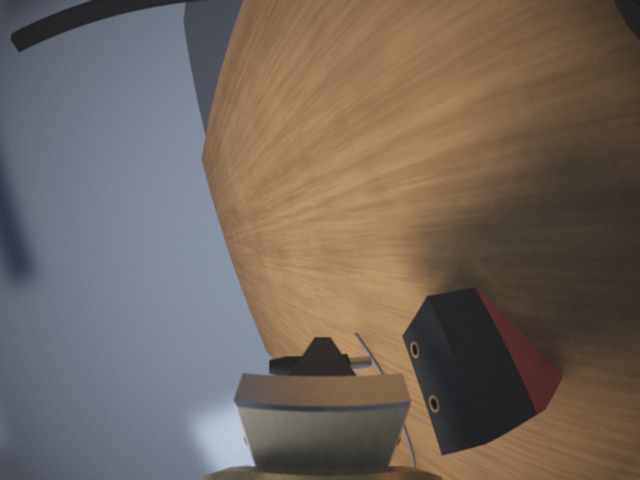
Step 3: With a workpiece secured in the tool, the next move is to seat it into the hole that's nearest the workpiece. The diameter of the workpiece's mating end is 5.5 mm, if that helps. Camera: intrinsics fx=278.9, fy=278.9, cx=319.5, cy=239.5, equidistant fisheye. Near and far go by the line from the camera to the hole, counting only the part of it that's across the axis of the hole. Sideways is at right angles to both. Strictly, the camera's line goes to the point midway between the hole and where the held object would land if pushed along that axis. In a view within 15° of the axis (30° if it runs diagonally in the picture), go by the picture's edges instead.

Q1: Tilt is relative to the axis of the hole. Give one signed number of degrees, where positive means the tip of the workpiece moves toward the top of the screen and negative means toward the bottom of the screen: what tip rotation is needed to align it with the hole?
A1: 4.2

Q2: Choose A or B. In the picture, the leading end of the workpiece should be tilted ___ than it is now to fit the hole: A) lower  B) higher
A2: B

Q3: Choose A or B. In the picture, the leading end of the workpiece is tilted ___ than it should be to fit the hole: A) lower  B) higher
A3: A

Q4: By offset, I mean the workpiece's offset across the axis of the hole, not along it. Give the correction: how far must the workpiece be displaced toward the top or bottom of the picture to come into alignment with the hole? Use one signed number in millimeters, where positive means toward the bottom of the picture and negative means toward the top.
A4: -1 mm

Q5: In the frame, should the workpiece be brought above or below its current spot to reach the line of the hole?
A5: Above

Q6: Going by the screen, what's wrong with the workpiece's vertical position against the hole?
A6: It's low
